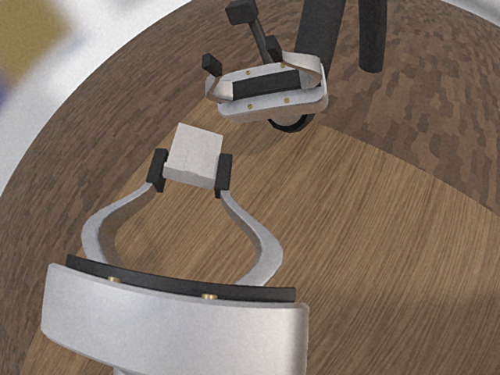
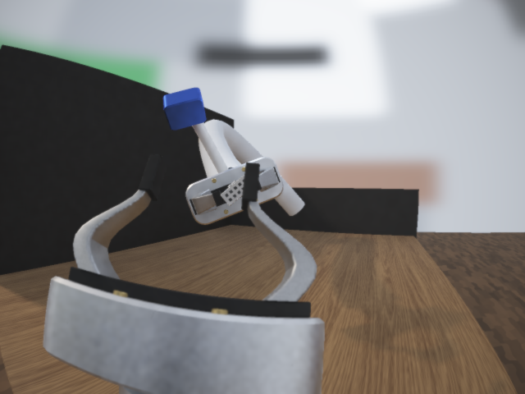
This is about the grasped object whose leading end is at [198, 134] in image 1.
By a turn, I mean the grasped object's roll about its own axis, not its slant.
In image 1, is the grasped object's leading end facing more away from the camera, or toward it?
away
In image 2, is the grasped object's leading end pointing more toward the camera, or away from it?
toward
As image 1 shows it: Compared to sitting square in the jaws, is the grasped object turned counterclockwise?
no
